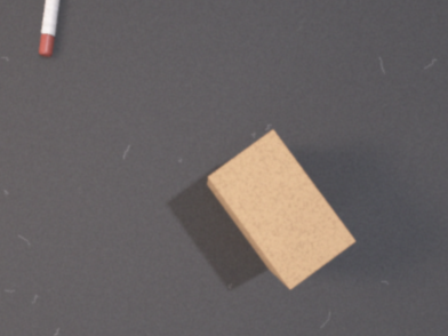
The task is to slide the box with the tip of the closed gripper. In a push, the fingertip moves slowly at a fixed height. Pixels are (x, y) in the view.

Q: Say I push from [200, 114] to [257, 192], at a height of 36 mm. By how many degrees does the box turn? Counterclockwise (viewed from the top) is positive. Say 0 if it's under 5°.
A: 0
